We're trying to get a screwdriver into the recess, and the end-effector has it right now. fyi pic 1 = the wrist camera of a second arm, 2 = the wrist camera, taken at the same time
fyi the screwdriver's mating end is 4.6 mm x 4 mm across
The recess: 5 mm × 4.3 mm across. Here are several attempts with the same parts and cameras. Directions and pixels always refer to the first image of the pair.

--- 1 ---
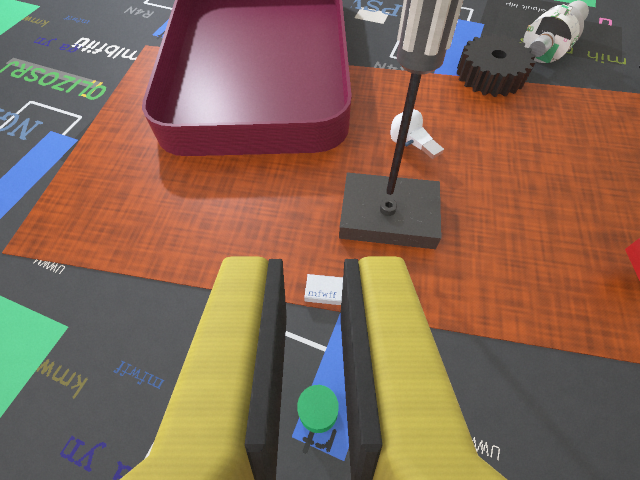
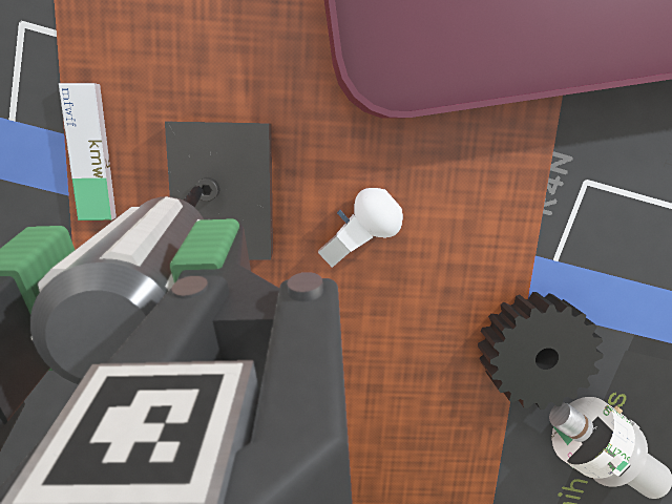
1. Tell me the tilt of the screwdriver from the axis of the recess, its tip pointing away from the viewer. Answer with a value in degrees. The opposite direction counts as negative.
-7
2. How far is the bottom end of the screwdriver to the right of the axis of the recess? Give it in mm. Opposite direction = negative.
-1
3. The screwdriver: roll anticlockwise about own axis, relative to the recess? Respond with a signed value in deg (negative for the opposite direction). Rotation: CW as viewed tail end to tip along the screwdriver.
9
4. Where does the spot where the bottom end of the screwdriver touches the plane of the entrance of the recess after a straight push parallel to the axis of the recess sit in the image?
(386,205)

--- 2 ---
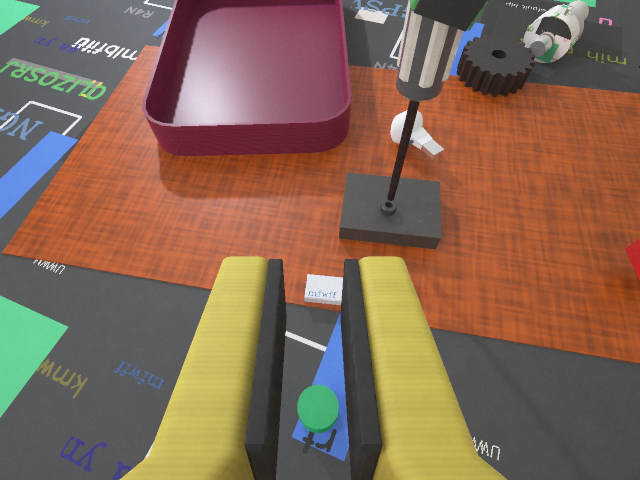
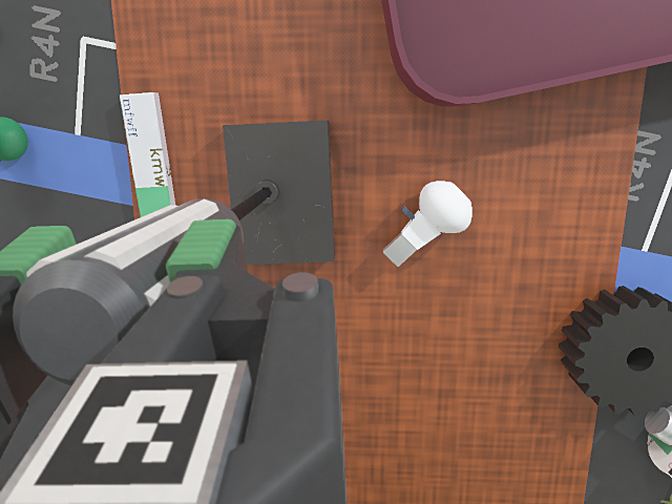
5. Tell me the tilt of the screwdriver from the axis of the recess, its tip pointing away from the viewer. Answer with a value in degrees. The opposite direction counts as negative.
0
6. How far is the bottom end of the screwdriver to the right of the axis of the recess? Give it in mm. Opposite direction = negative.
0
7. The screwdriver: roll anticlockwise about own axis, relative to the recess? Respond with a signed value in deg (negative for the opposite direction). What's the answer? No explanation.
0
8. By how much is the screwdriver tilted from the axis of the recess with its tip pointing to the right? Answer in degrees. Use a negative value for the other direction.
0
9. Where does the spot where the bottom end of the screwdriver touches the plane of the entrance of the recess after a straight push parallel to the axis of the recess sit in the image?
(389,204)
